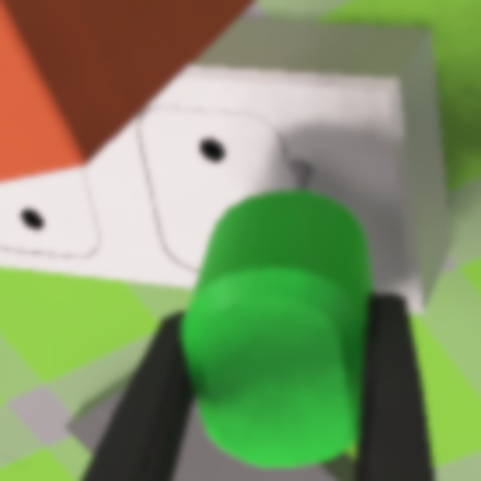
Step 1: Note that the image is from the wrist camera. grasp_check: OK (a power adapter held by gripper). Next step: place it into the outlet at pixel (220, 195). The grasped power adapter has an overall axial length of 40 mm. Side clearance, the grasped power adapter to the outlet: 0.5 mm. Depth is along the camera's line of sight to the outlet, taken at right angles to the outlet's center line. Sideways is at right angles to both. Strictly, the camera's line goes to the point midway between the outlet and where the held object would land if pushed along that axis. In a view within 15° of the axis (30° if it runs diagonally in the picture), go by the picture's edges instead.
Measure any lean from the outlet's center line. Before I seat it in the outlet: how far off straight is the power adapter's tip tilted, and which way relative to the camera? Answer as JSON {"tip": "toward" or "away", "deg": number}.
{"tip": "away", "deg": 9.9}
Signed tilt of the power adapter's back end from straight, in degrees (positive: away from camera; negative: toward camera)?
-9.9°
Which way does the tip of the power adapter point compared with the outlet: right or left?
Left
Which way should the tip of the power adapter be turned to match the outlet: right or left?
Right
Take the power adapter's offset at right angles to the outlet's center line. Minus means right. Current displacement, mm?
-14 mm
